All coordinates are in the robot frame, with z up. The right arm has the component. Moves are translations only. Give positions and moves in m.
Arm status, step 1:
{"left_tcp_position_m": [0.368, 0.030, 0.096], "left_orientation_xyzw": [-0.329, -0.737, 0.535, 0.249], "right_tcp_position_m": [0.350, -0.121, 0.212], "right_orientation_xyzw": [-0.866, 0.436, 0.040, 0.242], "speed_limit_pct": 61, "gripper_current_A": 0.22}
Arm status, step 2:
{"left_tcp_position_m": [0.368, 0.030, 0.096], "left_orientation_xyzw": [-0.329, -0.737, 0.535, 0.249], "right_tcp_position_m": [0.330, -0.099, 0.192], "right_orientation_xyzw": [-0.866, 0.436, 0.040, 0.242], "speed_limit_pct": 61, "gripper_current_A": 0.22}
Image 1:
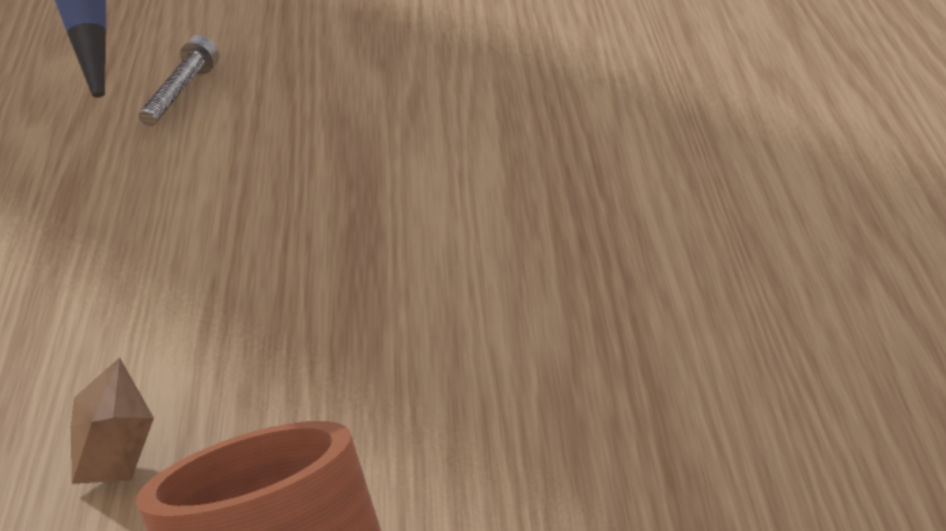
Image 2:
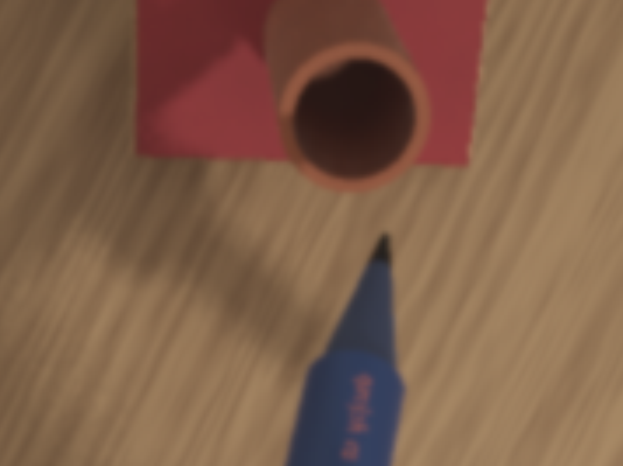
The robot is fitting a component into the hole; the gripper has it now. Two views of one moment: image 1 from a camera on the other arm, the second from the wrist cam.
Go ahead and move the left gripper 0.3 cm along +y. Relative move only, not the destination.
[0.000, 0.003, 0.000]
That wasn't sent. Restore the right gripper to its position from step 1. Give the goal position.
[0.350, -0.121, 0.212]
